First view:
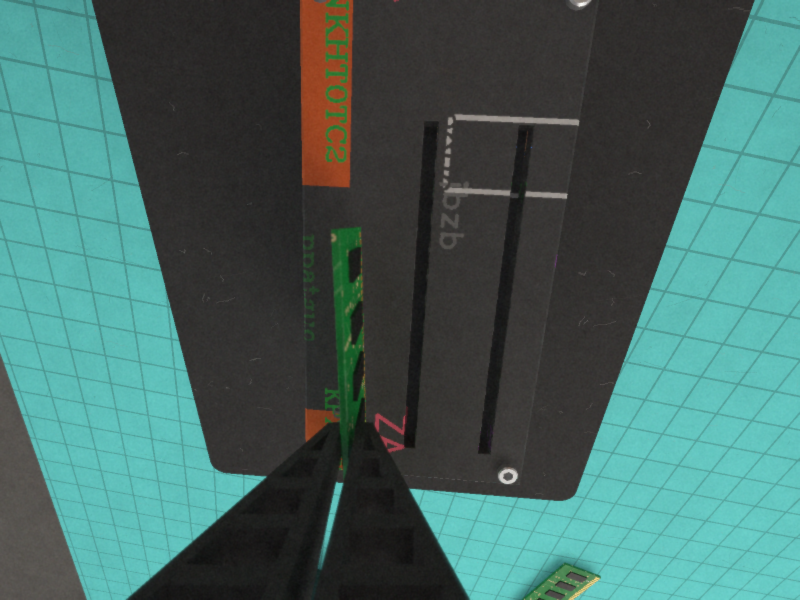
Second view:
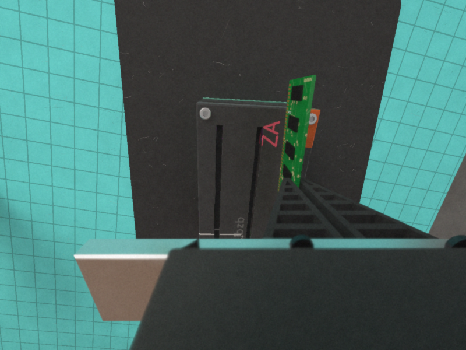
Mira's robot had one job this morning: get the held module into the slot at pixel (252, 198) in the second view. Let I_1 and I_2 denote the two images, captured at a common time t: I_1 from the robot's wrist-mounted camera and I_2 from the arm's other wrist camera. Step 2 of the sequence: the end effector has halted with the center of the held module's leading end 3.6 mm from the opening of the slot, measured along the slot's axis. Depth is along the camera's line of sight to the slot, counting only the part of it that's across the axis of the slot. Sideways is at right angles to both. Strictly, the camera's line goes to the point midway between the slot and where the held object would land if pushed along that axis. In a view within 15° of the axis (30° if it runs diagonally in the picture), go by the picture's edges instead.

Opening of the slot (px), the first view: (419, 303)
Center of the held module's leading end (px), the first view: (362, 388)
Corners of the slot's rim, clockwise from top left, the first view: (424, 122), (438, 122), (414, 446), (403, 445)
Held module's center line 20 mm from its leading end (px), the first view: (354, 427)
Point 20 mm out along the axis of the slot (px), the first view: (419, 322)
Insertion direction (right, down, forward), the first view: [0.05, -0.22, 0.97]
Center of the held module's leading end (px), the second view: (281, 164)
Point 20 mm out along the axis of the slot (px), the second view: (257, 214)
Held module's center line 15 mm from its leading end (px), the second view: (287, 173)
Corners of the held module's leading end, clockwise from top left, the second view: (288, 85), (291, 85), (276, 223), (274, 223)
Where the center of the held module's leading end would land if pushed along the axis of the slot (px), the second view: (280, 162)
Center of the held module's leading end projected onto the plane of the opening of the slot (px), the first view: (364, 382)
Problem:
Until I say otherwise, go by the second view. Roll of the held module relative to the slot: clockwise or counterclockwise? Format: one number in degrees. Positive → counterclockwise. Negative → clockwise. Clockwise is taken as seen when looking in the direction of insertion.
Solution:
3
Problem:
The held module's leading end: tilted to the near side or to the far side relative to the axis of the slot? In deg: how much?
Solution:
Far side, 2°
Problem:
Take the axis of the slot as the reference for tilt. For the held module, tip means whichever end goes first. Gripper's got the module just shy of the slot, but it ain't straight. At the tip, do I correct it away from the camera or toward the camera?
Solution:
Toward
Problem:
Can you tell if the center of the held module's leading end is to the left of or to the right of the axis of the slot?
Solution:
Right
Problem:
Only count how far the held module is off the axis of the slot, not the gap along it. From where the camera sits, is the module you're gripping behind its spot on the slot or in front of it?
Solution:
In front
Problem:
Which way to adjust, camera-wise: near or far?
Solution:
Far.
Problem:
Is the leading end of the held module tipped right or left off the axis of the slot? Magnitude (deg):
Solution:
Right, 3°
